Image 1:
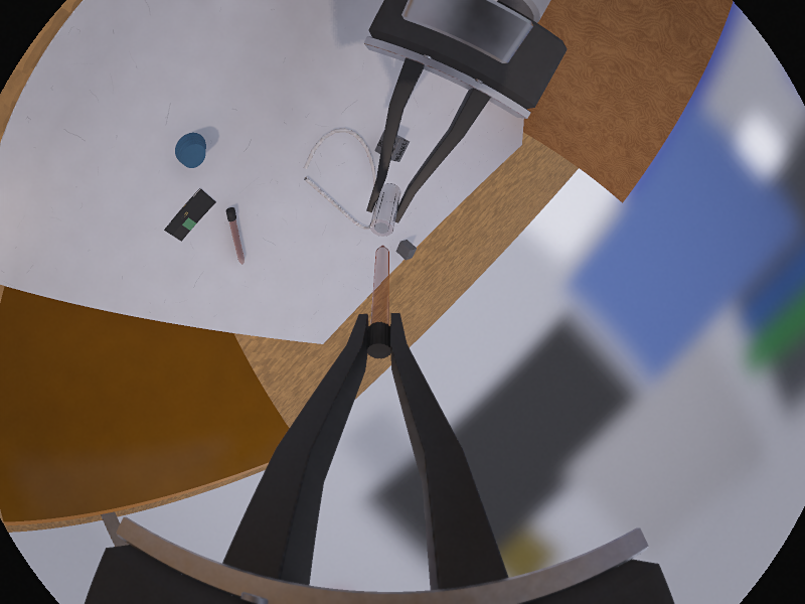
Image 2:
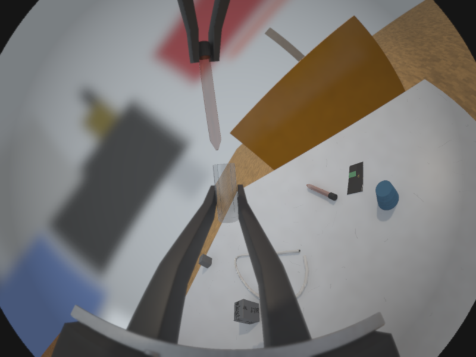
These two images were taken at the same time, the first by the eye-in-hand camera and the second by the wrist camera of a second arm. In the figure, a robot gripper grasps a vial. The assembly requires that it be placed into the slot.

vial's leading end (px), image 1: (382,246)
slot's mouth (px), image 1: (381,228)
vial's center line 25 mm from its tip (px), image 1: (381,268)
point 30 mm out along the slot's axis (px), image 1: (373,262)
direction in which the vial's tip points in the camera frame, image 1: [-0.03, -0.68, 0.73]
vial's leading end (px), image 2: (217,149)
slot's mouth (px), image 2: (223,163)
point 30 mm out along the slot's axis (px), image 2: (220,123)
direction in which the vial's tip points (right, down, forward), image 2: [0.12, 0.91, 0.39]
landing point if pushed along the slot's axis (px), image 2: (218,164)
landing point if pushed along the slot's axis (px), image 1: (385,234)
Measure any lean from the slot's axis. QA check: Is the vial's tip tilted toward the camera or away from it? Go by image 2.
The tip is tilted 17.0° away from the camera.
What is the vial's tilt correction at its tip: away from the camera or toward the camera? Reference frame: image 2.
The tip needs 17.0° toward the camera.
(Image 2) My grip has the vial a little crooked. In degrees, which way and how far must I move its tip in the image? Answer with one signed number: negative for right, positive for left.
3.6°
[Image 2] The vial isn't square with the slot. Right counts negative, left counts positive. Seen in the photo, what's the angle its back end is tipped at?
3.6°
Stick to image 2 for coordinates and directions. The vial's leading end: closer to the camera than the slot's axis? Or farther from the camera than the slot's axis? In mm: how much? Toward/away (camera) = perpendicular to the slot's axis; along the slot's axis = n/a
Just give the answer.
5.0 mm farther
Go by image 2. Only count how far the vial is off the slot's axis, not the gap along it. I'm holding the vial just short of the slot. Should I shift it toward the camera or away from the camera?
I should shift it toward the camera.
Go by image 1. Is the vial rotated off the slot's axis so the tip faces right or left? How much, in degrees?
4.8° left
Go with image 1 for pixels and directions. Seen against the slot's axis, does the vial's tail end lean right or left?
right
